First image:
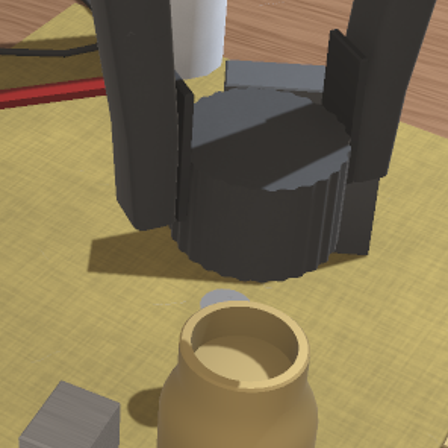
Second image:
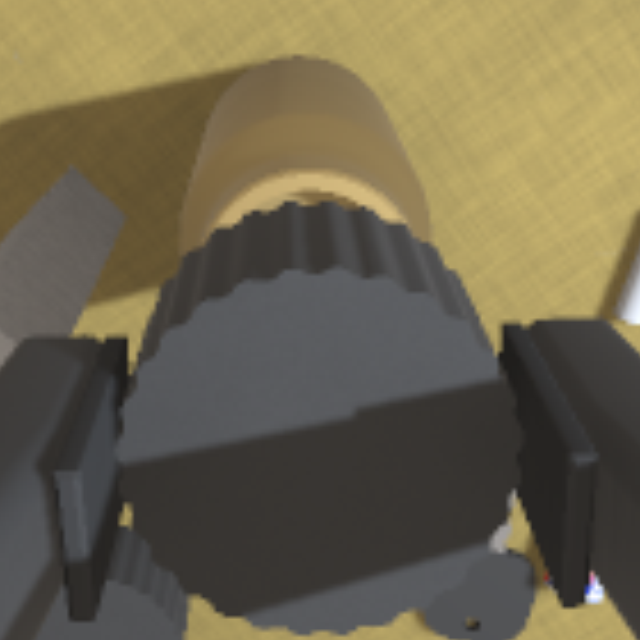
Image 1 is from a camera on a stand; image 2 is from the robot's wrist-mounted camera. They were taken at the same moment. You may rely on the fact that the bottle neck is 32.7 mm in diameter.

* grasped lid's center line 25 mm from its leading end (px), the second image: x=318, y=459
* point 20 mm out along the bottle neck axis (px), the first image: x=250, y=281
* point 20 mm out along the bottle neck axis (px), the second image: x=312, y=326
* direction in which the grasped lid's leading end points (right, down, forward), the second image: [0.00, -0.40, 0.92]

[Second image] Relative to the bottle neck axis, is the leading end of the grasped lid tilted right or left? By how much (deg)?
0°

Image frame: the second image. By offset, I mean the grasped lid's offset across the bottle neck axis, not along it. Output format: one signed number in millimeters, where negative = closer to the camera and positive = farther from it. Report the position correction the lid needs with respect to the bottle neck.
0.8

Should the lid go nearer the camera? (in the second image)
No
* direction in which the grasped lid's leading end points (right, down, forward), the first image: [0.00, 0.84, 0.55]
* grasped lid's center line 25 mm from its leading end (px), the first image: x=261, y=140
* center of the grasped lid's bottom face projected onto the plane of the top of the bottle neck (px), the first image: x=242, y=341
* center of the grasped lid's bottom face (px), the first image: x=252, y=226
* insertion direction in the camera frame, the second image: [0.00, -0.39, 0.92]

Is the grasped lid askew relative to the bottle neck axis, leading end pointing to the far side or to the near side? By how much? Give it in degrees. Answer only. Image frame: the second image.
0°
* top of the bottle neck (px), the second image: x=308, y=281
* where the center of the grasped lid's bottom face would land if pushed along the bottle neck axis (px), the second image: x=306, y=276
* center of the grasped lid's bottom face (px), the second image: x=312, y=367
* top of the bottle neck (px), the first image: x=244, y=342
